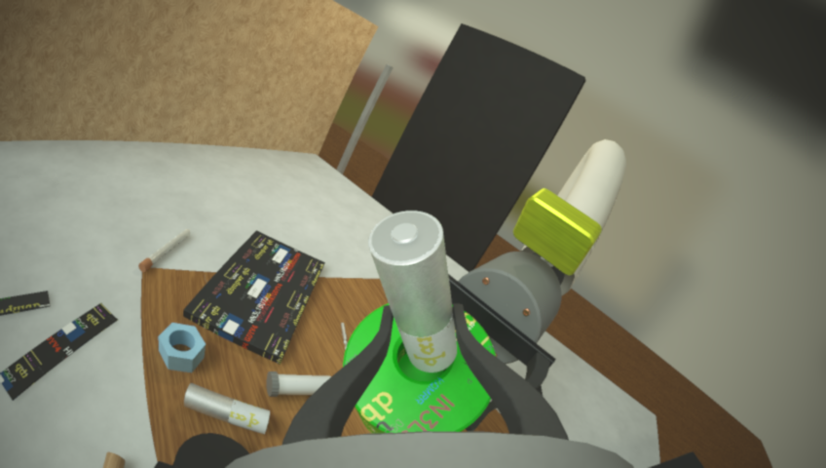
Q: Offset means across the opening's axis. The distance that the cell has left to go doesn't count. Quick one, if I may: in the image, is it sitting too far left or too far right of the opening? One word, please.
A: right

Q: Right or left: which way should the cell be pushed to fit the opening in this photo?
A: It should be pushed to the left.

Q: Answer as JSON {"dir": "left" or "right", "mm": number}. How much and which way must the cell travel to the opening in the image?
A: {"dir": "left", "mm": 3}

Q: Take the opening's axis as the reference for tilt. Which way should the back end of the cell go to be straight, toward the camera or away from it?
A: Toward the camera, by 3°.

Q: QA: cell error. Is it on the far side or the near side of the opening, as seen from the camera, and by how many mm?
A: Far side, 1 mm

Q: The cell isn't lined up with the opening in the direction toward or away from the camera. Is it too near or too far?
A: Too far

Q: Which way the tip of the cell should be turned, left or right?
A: It should be turned to the left.

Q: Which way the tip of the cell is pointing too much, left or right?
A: It points too much to the right.
